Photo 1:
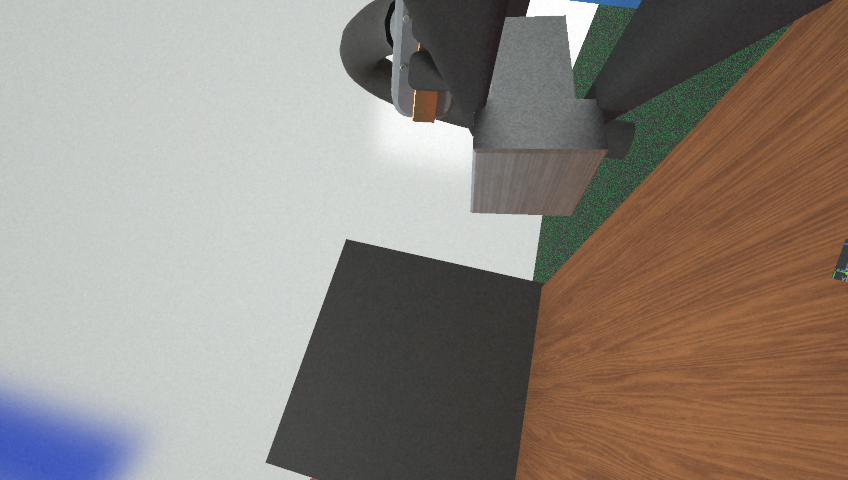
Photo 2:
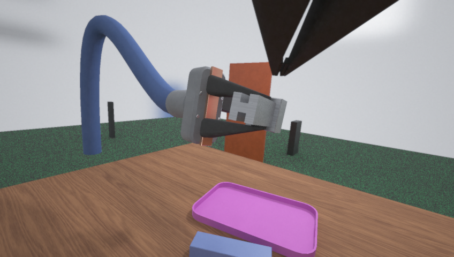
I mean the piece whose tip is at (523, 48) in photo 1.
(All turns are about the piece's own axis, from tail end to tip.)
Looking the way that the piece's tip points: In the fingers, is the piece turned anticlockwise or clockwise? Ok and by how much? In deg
Anticlockwise, 3°
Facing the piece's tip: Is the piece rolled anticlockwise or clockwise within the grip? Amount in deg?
Clockwise, 3°
